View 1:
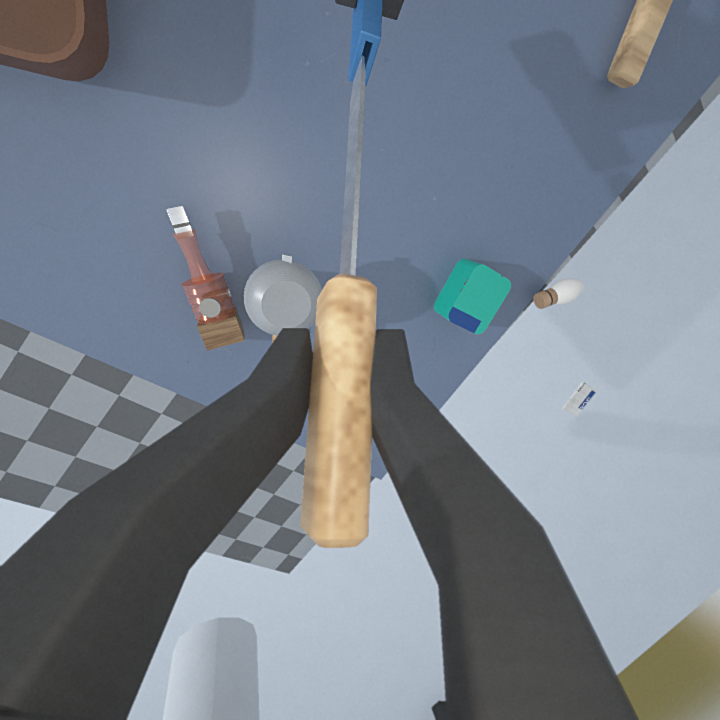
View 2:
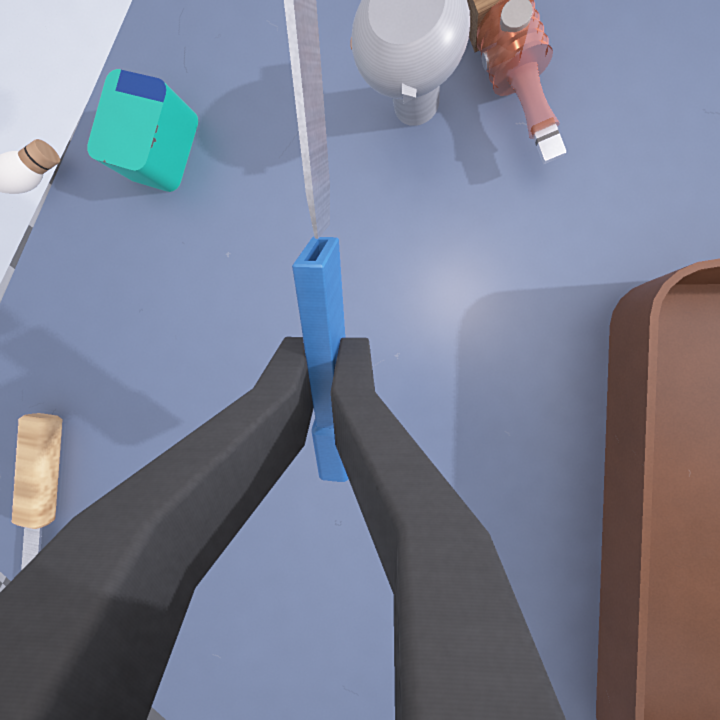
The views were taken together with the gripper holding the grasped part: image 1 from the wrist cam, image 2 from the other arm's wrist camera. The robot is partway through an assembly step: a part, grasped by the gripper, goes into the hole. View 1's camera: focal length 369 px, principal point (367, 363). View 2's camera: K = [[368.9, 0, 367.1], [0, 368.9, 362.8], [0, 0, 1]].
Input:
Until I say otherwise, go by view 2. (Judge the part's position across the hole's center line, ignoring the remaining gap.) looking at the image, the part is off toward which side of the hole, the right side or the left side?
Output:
the right side
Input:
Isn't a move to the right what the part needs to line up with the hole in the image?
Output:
No
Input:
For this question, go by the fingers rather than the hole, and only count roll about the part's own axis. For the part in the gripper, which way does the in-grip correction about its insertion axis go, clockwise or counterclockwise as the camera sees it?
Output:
counterclockwise
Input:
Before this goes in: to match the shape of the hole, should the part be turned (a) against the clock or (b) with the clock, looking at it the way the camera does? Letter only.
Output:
a
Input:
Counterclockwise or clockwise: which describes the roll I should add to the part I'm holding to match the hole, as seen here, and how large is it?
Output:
Counterclockwise, 3°.
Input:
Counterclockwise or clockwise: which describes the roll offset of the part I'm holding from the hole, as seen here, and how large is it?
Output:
Clockwise, 3°.
